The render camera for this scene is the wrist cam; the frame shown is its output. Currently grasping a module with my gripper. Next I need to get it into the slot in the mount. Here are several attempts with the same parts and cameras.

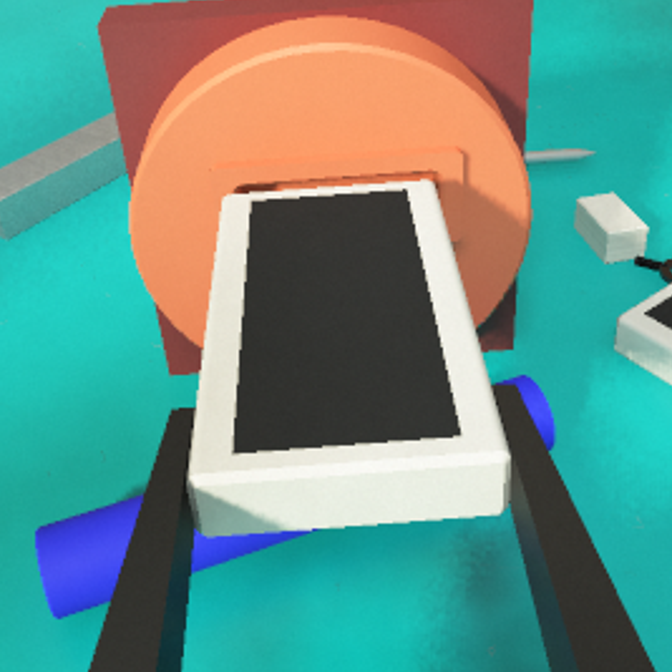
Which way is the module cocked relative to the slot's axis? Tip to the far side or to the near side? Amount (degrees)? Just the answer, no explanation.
0°

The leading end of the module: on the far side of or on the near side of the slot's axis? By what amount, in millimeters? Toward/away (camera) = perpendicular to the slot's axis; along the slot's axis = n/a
6 mm to the near side
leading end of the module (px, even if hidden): (330, 210)
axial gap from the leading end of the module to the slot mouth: 11 mm

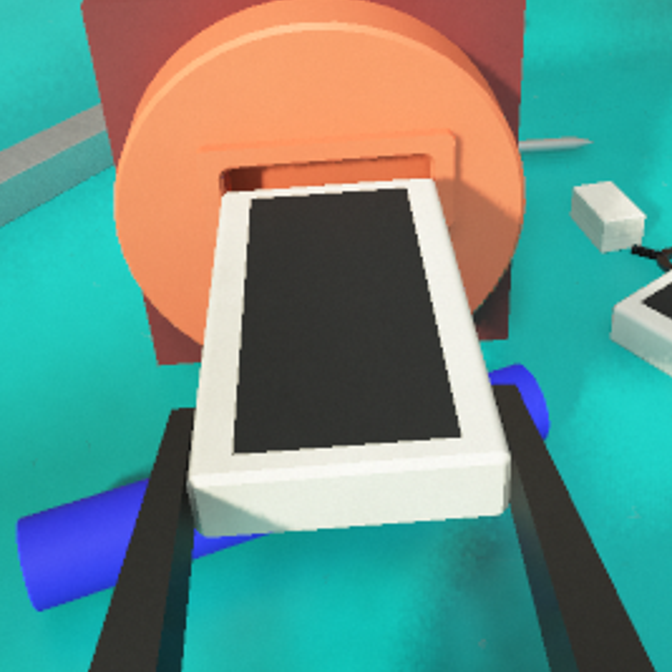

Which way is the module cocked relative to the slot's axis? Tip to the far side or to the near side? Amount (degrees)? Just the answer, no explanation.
0°

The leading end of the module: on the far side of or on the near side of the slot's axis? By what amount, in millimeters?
0 mm
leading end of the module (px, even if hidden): (329, 208)
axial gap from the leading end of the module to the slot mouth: 9 mm

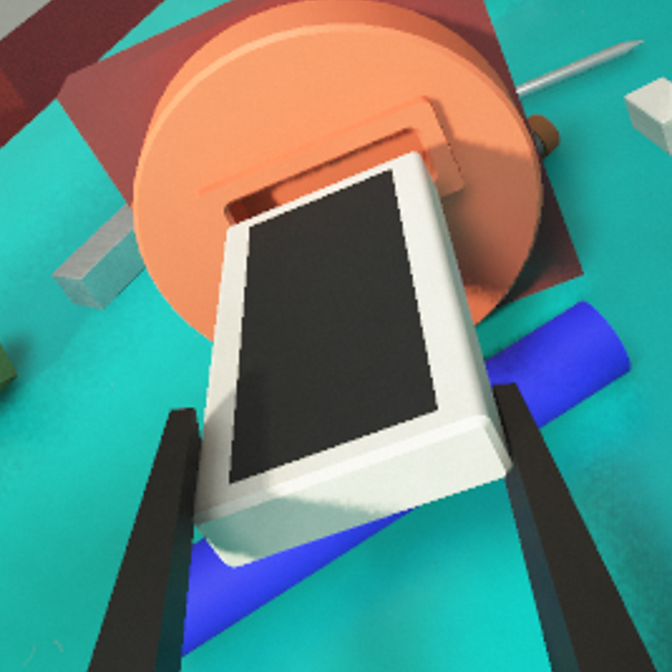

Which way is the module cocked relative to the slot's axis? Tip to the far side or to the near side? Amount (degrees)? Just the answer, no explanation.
1° to the far side

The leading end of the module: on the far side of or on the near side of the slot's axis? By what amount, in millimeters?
0 mm
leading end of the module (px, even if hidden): (331, 211)
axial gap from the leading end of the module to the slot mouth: 9 mm
